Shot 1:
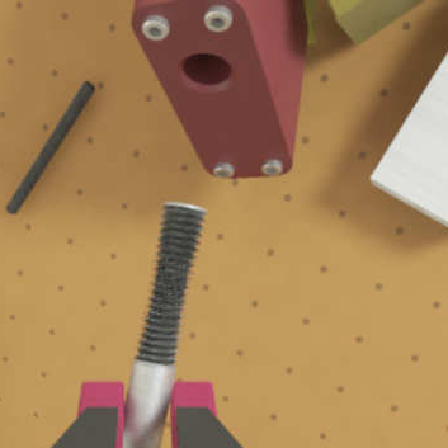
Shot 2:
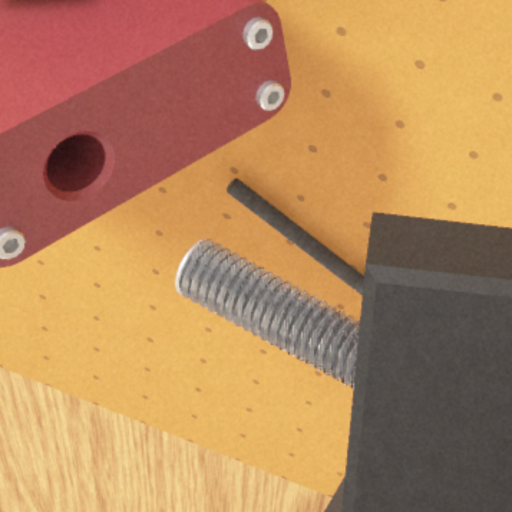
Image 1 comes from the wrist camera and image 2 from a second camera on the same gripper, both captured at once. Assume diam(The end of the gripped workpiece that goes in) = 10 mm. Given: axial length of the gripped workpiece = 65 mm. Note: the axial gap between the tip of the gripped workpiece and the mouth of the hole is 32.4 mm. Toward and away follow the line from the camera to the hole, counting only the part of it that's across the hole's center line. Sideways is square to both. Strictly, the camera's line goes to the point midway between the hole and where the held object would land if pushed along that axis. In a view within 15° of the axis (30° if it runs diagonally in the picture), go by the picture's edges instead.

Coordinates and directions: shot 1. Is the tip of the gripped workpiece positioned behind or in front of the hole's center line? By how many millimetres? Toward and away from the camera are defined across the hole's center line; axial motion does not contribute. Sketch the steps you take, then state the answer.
Shot 1: leading end at (185, 206), hole at (206, 73)
Shot 2: leading end at (193, 266), hole at (79, 166)
Let g be the gap along the axis, d the offset away from shot 1's camera, and s the offset to the right in shot 1
s ≈ 0.0 mm
In shot 1 it looks 26.3 mm out along the axis: 0.8 g + 0.61 d = 26.3
In shot 2 it looks -0.7 mm across the axis (down is positive): -0.73 d - 0.68 s = -0.7
Solving: g = 32.1 mm, d = 1.0 mm
Answer: Behind, 1.0 mm
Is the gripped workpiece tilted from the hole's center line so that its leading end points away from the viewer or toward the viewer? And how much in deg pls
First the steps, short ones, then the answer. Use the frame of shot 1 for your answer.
If it were straight, the gripped workpiece would be seen about 62° from end-on
It's seen about 83° from end-on
Its back end leans 83 - 62 = 21° away from the viewer, so its leading end points toward the viewer
Answer: Toward, 21°
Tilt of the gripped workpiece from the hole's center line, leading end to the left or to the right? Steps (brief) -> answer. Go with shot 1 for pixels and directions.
Leading end at (185, 206)
50 mm back along its center line: (141, 432)
If it were straight, that would be at (150, 434)
The difference has a component of 9.8 px to the left
At about 4.76 px/mm, that's 9.8 / 4.76 = 2.1 mm
Its back end leans asin(2.1 / 50) = 2° that way, so its leading end points to the right
Answer: Right
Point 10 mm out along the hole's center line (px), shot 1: (200, 112)
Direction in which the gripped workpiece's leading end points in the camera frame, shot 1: [0.19, -0.97, -0.12]
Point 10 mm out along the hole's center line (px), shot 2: (111, 195)
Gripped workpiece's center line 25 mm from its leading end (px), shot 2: (330, 340)
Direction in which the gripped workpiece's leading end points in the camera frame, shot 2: [-0.87, -0.46, 0.19]
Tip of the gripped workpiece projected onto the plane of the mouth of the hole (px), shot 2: (85, 165)
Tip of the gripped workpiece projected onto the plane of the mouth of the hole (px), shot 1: (205, 76)
